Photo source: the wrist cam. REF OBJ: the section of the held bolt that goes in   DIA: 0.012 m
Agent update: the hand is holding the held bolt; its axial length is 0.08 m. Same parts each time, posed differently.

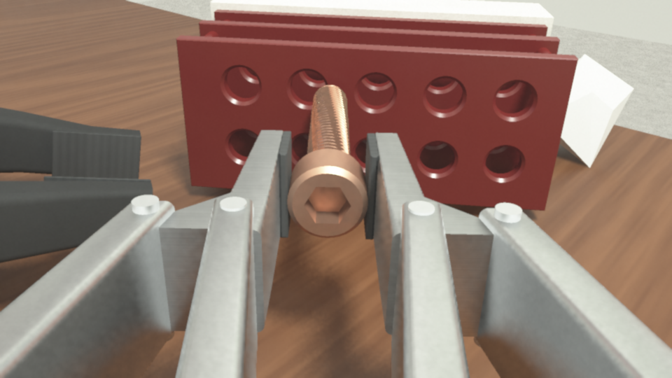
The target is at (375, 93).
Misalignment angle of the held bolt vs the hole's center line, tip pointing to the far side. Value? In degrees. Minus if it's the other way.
+3
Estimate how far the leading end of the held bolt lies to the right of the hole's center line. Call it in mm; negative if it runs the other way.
-15.1
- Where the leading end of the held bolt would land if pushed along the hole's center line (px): (331, 95)
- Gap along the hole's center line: 6.0 mm

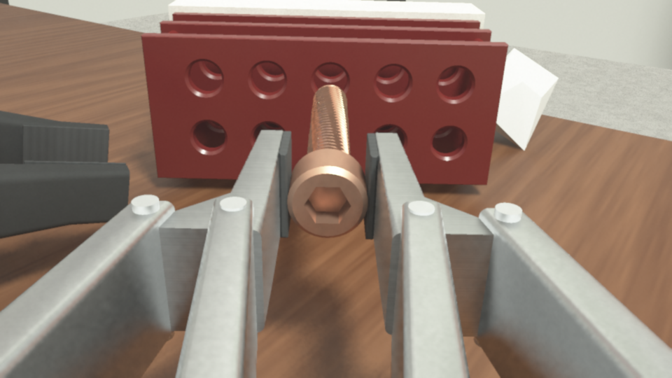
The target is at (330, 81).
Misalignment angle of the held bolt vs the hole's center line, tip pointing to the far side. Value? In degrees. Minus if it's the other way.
0
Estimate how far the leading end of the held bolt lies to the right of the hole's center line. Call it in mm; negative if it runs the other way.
0.0
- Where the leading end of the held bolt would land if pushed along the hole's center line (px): (330, 81)
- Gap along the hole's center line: 24.5 mm

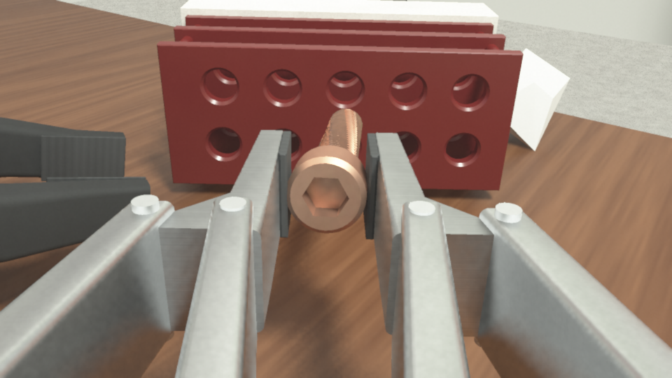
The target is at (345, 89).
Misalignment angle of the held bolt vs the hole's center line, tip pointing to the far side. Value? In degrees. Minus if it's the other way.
+10
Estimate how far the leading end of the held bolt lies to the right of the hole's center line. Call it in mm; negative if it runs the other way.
-0.4
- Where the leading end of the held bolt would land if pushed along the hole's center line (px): (344, 100)
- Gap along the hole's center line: 25.0 mm

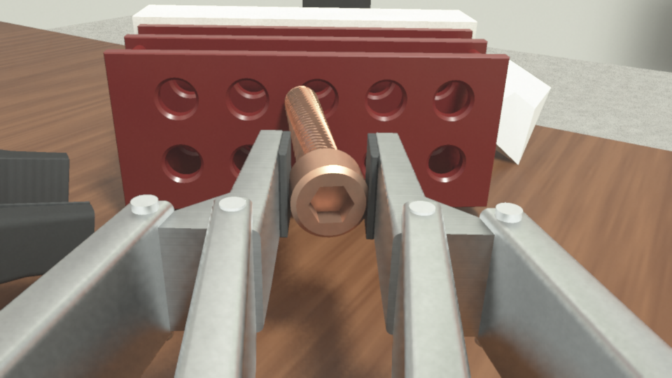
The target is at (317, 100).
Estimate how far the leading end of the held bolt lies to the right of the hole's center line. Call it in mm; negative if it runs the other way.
-5.7
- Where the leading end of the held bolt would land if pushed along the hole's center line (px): (301, 100)
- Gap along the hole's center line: 1.4 mm

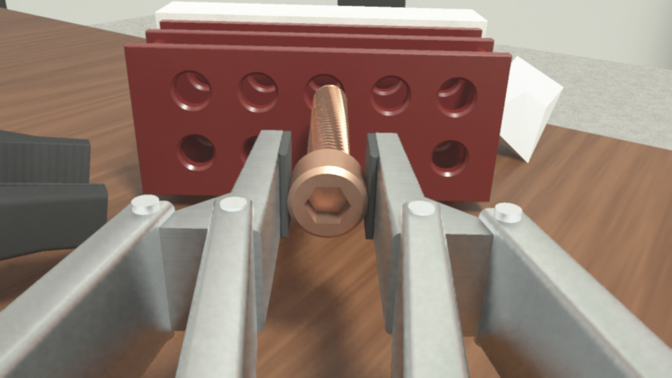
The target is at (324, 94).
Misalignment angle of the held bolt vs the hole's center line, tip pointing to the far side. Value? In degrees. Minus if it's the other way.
0
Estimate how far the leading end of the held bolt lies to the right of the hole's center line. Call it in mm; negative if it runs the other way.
+2.1
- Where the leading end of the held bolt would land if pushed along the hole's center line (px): (330, 91)
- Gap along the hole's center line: 10.7 mm

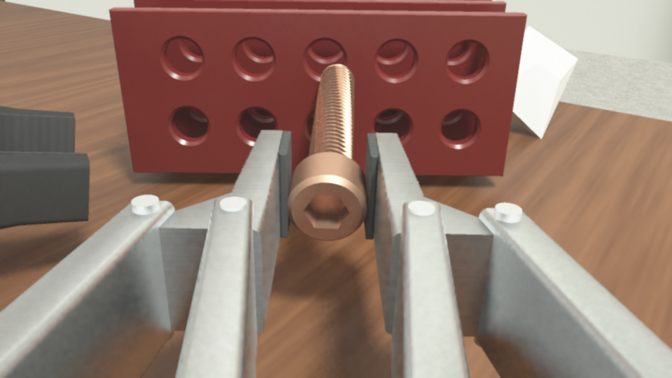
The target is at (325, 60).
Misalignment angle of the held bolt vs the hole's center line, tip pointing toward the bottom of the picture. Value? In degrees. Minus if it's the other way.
-7
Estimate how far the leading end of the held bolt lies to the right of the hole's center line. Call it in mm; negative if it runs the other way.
+4.2
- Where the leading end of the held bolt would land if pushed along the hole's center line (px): (337, 78)
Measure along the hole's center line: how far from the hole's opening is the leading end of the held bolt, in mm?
Can't tell exactly from nearly end-on: roughly 0 to 15 mm. A look from the side would settle it.

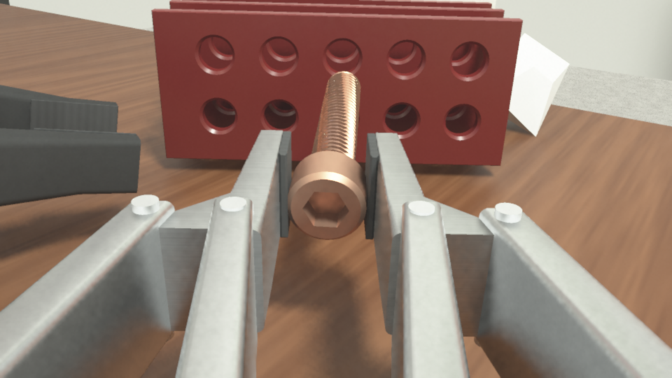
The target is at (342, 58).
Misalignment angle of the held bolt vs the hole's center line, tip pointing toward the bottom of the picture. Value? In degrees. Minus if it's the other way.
-6
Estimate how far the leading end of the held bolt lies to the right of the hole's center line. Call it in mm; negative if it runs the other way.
+0.1
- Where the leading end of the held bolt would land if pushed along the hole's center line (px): (342, 69)
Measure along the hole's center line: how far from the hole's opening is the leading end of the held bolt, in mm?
Can't tell exactly from nearly end-on: roughly 16 to 40 mm. A look from the side would settle it.

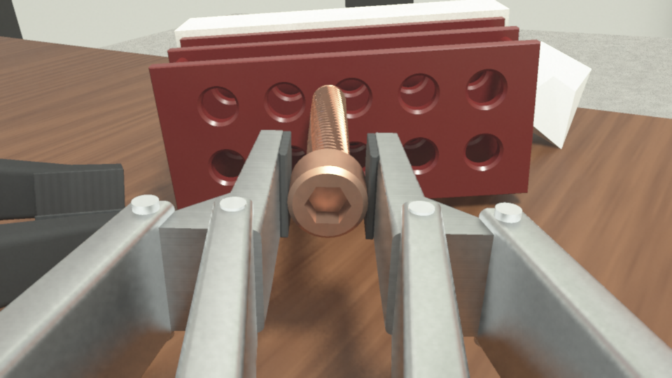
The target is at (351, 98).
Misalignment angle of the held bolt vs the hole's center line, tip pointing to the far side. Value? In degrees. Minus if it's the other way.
0
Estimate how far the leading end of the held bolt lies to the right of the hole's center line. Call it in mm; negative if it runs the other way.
-8.2
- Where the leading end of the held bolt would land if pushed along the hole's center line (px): (328, 94)
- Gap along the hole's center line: 7.6 mm
